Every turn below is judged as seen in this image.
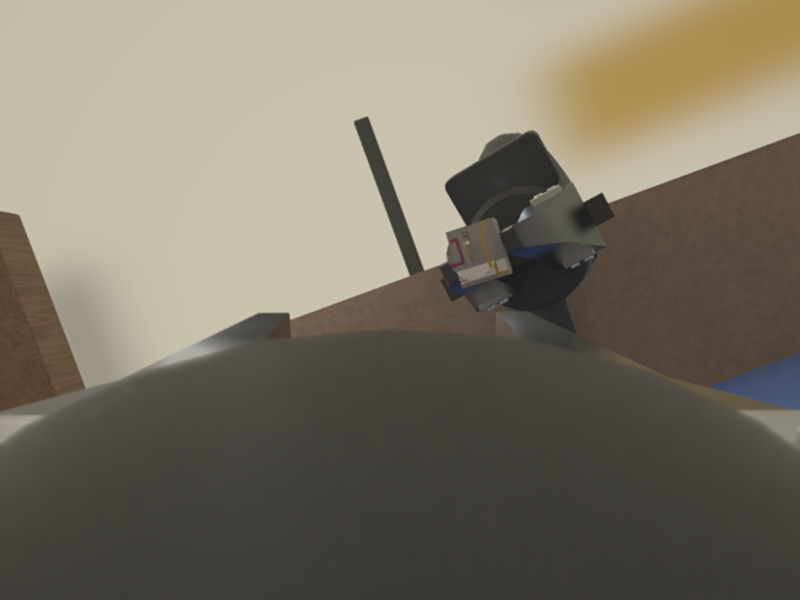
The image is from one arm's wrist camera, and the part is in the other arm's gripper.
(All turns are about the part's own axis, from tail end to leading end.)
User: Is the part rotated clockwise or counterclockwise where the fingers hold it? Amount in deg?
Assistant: clockwise, 11°

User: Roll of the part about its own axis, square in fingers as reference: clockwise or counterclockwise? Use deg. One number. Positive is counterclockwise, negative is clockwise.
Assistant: -11
